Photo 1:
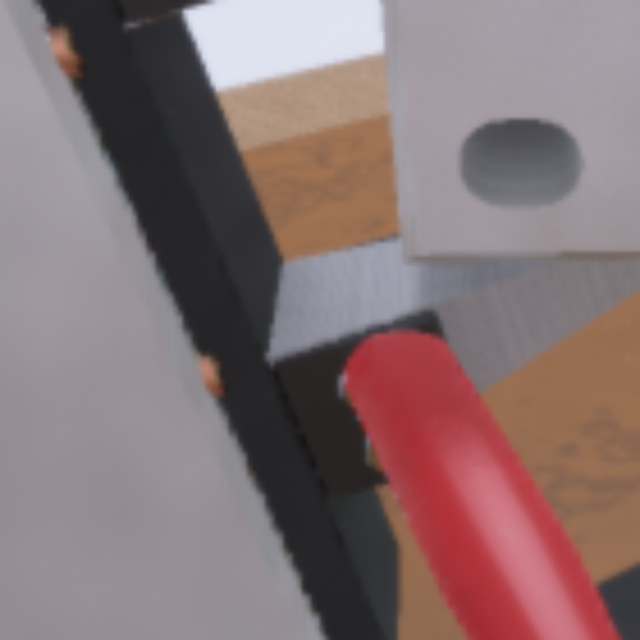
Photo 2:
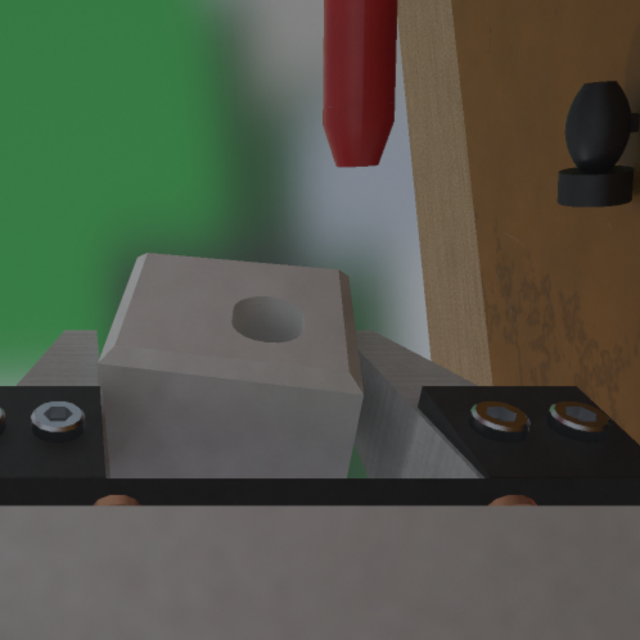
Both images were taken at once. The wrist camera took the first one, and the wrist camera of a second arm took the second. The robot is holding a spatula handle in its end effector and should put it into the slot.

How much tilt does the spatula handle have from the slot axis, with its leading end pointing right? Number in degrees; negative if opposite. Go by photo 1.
-16

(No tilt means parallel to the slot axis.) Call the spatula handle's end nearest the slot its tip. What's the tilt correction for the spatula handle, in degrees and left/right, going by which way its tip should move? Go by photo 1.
16° right

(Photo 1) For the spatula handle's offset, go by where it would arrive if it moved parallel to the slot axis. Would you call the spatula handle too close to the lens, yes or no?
No

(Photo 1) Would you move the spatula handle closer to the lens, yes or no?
Yes

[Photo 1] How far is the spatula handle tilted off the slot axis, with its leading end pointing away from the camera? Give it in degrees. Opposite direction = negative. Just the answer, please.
9
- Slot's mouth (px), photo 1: (520, 164)
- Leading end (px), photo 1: (389, 353)
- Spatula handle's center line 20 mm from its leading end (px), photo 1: (446, 456)
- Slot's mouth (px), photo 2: (267, 318)
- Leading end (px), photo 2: (356, 165)
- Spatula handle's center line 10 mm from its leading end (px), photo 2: (358, 57)
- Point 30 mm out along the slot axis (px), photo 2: (298, 72)
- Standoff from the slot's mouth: 24 mm
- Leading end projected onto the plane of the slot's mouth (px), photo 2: (321, 370)
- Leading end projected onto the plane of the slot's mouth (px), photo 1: (411, 227)
